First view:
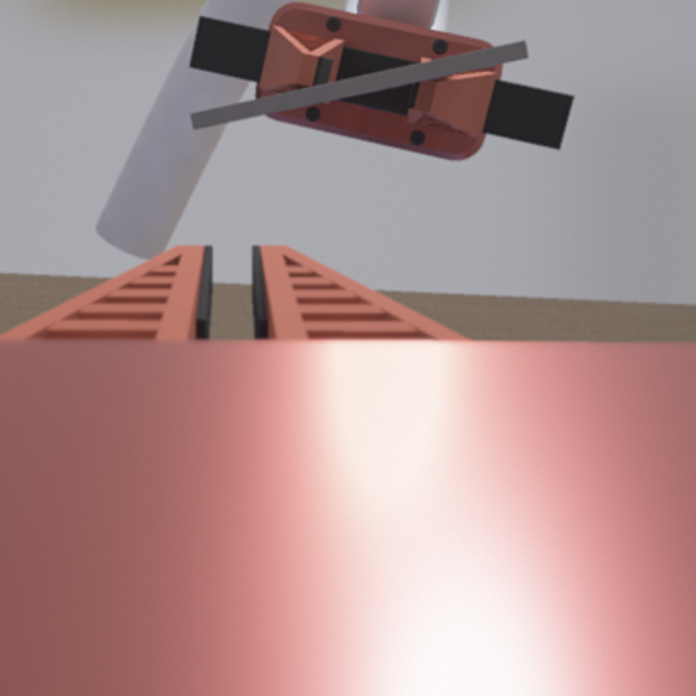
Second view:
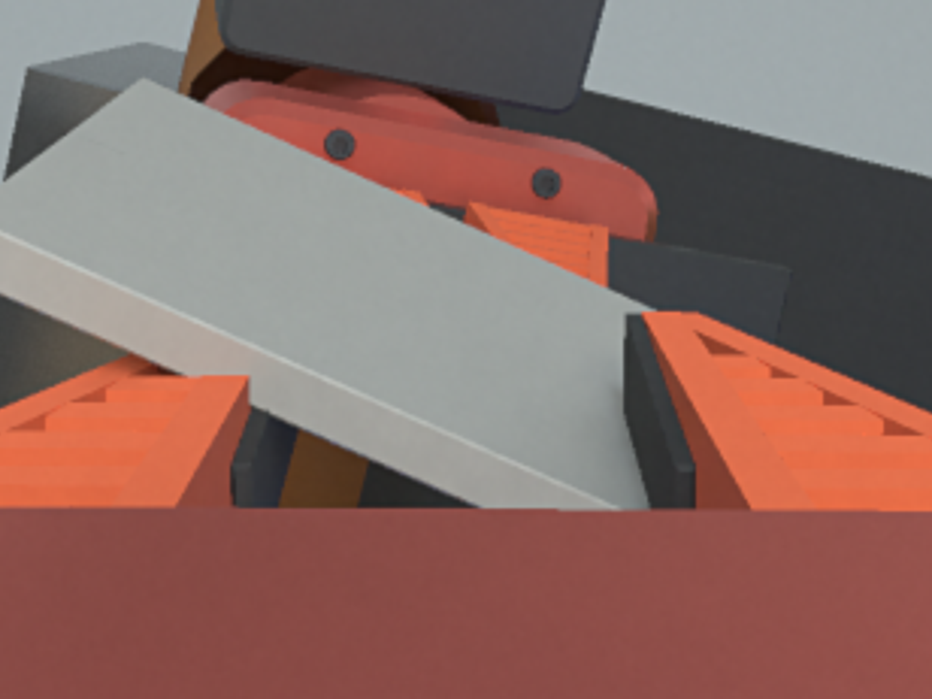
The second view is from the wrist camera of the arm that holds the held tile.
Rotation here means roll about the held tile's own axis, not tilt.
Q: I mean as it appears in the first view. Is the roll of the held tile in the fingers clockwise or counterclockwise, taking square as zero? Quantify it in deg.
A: counterclockwise, 25°
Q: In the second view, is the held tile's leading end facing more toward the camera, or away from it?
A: away
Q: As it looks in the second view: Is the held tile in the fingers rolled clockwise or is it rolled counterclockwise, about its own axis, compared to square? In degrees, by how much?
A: clockwise, 25°
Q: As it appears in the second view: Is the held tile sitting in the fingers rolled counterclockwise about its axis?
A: no
